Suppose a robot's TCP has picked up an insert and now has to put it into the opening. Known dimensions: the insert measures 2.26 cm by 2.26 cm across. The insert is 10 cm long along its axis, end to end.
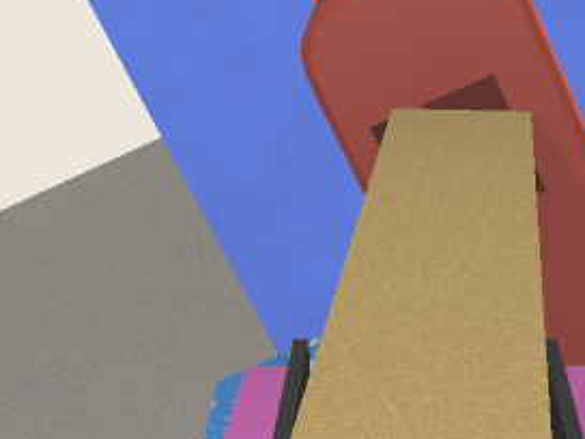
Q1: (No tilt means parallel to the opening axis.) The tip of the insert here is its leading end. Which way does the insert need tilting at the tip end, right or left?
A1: Left

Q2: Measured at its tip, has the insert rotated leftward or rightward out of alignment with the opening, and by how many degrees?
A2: Rightward, 5°

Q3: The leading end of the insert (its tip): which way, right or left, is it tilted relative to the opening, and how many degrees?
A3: Right, 5°

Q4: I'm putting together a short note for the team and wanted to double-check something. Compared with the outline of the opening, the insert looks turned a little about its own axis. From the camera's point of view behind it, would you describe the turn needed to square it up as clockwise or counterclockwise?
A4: Counterclockwise

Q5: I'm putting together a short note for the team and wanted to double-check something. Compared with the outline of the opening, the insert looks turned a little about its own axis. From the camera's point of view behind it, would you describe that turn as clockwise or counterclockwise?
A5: Clockwise
